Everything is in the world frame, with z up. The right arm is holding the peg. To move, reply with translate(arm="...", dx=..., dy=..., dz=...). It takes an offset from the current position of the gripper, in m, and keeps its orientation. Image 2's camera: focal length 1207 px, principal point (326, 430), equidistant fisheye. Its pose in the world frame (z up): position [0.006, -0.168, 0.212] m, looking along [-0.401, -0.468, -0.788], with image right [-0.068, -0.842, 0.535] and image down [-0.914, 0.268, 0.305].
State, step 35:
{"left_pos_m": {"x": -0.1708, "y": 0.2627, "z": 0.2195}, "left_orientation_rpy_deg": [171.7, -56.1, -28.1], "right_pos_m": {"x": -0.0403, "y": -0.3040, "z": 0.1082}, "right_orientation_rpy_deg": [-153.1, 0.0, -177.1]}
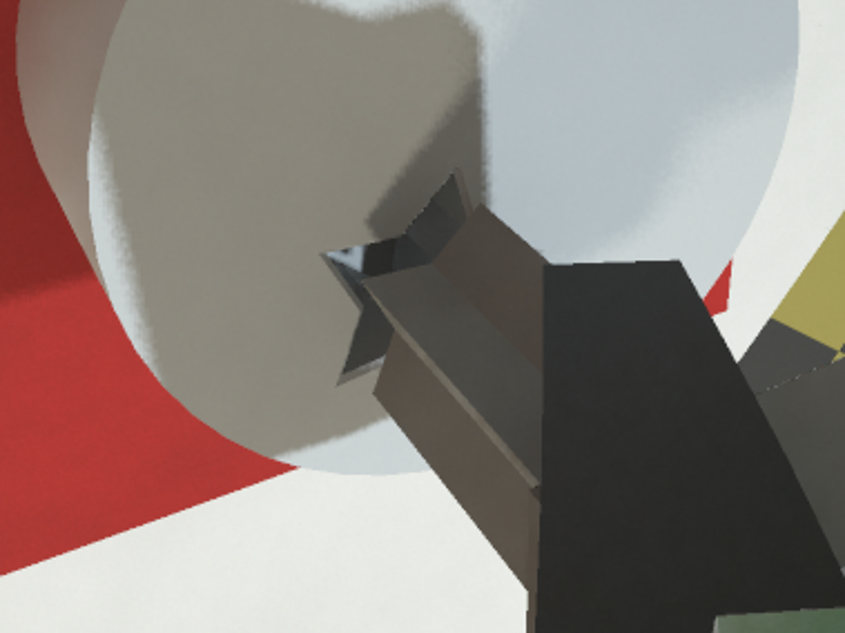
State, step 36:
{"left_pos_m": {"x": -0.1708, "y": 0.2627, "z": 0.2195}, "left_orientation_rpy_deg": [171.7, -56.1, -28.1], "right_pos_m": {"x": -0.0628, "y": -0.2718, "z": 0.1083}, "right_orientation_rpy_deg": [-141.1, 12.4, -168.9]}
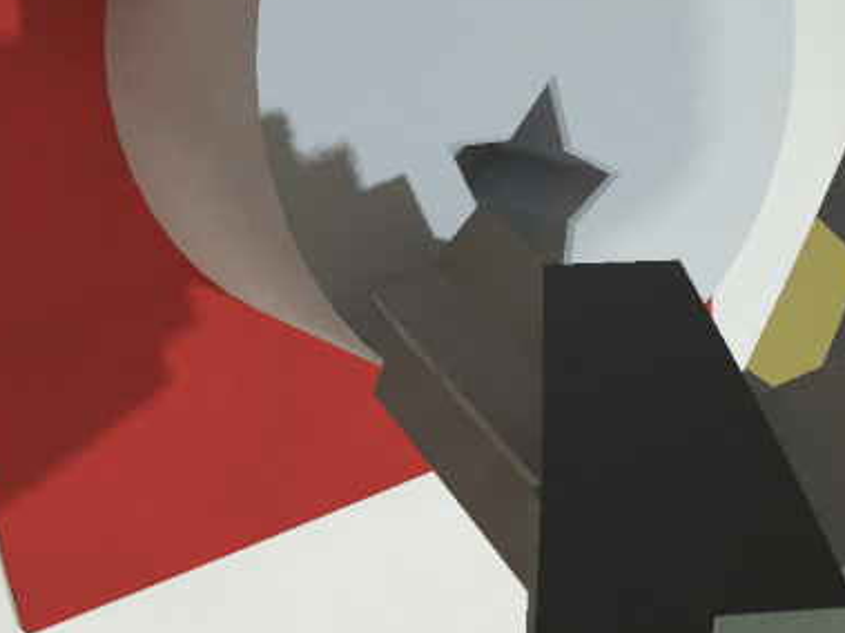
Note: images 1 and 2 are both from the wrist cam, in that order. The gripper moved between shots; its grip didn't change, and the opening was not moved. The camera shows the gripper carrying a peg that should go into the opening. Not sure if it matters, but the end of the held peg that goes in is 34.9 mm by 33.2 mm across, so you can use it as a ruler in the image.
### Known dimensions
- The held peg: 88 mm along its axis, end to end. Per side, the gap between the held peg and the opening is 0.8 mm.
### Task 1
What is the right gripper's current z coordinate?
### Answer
0.1083
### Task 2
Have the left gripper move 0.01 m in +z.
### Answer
translate(arm="left", dx=0.0000, dy=0.0000, dz=0.0100)
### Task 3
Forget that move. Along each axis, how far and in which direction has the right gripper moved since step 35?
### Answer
{"x": -0.0225, "y": 0.0322, "z": 0.0001}
